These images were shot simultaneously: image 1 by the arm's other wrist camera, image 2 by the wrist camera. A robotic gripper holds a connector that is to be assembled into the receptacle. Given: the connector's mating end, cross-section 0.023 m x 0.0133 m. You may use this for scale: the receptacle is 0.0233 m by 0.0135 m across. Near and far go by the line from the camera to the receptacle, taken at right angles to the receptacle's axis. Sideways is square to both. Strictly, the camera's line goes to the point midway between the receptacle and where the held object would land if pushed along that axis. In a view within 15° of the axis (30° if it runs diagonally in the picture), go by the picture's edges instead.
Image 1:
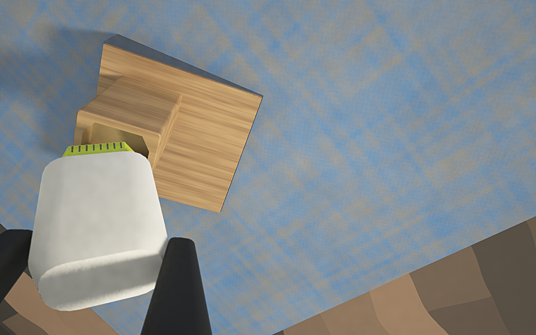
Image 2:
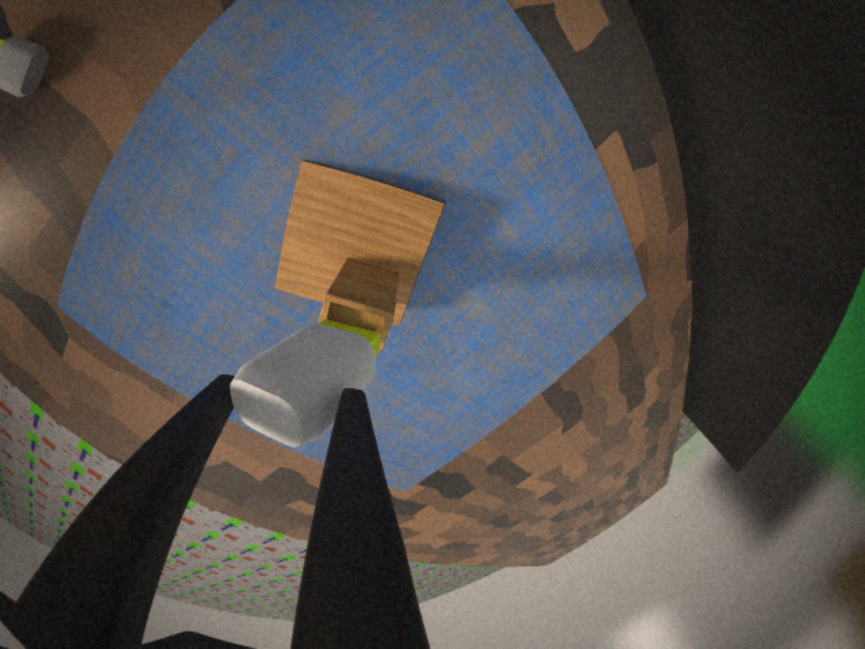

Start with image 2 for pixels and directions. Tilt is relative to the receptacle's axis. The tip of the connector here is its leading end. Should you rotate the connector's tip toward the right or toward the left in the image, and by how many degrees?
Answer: Toward the left, 21°
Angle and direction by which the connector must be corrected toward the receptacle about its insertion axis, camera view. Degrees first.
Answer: 14° clockwise
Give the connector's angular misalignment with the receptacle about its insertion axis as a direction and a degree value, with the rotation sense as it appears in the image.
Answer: anticlockwise 14 deg
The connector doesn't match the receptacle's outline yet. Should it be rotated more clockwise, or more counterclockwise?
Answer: It should be rotated more clockwise.
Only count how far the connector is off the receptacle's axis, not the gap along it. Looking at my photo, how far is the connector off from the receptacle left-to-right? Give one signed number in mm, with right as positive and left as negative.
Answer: +1.1 mm
